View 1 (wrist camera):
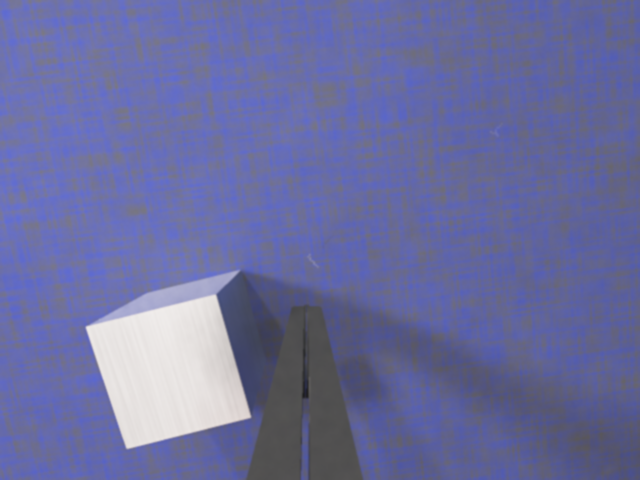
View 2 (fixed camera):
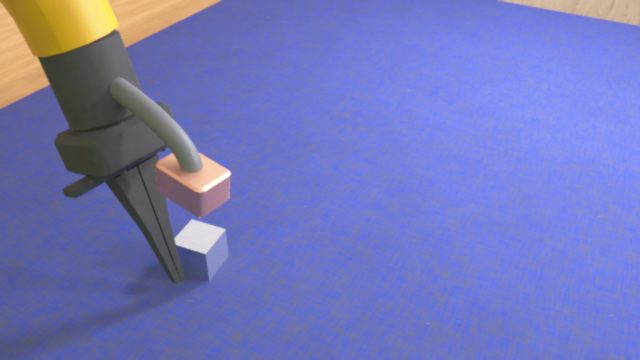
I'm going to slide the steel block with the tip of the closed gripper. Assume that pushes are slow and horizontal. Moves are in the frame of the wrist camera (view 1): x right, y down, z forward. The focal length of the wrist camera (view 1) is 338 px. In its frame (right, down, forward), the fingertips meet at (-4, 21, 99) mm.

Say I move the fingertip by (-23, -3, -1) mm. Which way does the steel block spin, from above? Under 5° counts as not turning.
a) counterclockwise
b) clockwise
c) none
a
